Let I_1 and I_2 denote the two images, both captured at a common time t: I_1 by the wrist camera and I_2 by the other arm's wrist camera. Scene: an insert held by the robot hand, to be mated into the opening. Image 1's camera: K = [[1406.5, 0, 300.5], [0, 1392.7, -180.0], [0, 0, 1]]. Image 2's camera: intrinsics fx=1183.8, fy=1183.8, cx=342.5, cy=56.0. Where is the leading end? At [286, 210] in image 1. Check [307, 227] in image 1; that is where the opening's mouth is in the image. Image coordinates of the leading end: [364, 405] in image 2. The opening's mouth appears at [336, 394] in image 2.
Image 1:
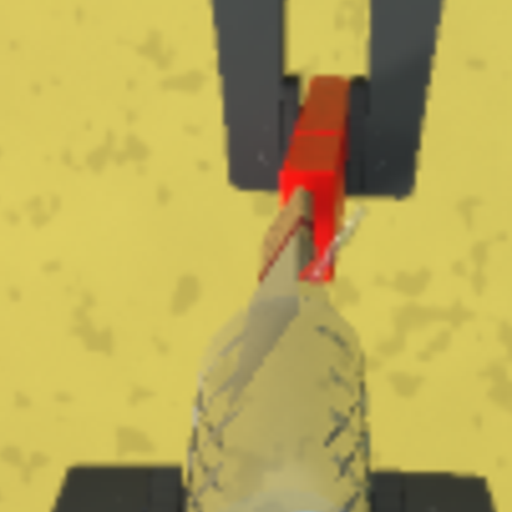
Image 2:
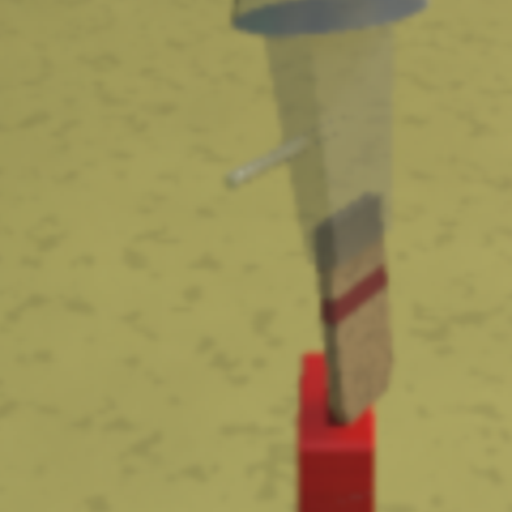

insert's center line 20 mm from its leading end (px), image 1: [283, 303]
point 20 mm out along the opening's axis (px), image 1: [290, 298]
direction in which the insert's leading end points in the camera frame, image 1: [0.01, -0.18, 0.98]
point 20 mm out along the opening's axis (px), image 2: [335, 175]
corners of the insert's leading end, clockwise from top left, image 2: [339, 422], [377, 386], [388, 389], [350, 424]
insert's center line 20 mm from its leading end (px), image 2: [344, 170]
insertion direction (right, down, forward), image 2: [0.00, 0.94, 0.34]
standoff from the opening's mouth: 0.4 mm
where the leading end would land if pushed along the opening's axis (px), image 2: [364, 409]
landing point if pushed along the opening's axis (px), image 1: [287, 208]
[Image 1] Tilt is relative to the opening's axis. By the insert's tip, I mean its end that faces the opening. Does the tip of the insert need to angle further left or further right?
Further right
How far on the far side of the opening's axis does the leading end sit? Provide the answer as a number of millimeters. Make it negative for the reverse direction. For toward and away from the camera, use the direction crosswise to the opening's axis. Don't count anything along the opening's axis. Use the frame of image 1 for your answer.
-1.5
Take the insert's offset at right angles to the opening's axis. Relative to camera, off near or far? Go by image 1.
Near
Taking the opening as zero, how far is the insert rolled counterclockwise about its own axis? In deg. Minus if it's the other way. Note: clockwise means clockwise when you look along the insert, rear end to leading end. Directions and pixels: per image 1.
-31
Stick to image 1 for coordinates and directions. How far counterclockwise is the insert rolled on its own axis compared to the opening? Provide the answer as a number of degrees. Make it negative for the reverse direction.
-31
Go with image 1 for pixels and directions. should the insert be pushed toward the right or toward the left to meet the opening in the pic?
toward the right
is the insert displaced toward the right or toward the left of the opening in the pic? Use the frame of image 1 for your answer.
toward the left
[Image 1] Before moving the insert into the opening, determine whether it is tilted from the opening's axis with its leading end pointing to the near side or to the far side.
near side
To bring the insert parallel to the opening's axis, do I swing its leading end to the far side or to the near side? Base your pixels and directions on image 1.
far side
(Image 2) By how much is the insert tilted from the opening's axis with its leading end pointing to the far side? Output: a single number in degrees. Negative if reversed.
-7
